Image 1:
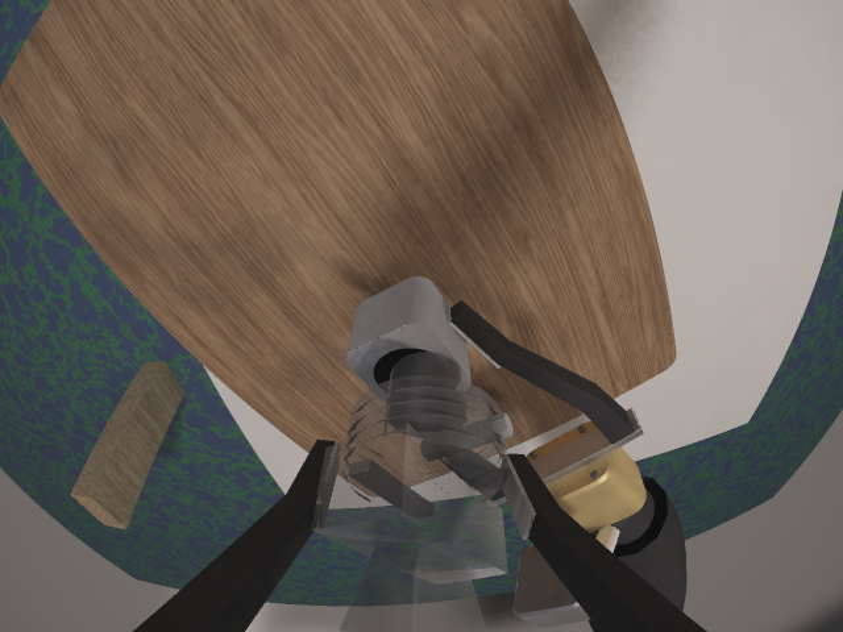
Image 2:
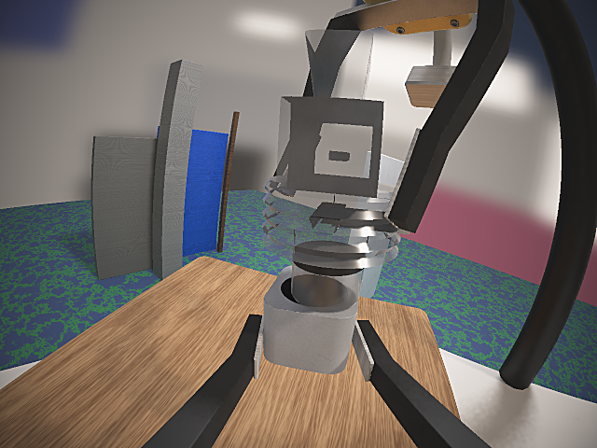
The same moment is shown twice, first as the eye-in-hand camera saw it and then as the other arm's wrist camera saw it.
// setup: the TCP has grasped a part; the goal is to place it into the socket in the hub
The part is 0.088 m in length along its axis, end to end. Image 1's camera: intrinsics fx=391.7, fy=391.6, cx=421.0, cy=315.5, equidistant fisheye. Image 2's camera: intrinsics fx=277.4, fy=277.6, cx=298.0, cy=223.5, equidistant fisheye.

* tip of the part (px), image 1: (427, 377)
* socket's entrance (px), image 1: (410, 375)
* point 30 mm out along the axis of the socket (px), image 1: (408, 446)
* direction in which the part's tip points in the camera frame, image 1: [0.02, -0.62, 0.78]
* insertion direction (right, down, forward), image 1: [0.01, -0.62, 0.78]
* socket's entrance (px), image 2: (314, 289)
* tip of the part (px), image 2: (325, 294)
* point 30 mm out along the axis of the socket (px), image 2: (321, 215)
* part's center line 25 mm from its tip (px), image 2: (331, 232)
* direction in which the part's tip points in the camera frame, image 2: [-0.06, 0.96, 0.26]
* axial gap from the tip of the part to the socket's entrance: 0.3 mm
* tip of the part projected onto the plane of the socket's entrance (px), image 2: (325, 294)
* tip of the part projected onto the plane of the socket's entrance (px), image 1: (427, 376)
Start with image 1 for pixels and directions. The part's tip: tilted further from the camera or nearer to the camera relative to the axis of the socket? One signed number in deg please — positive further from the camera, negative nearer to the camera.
0
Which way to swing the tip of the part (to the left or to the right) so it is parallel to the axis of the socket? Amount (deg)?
1° left
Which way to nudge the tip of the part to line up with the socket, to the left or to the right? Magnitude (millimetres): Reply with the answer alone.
5.8 mm left
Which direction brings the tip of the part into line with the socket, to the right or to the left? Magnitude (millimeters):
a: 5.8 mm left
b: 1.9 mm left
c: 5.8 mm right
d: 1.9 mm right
a
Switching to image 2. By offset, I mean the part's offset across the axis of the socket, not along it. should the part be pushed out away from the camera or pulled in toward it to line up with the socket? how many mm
pushed out away from the camera, 3.8 mm
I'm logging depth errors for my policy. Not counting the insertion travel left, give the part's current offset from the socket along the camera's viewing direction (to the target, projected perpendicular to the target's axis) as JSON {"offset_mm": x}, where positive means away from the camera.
{"offset_mm": -3.8}
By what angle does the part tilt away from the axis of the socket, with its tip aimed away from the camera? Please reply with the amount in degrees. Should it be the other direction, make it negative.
0
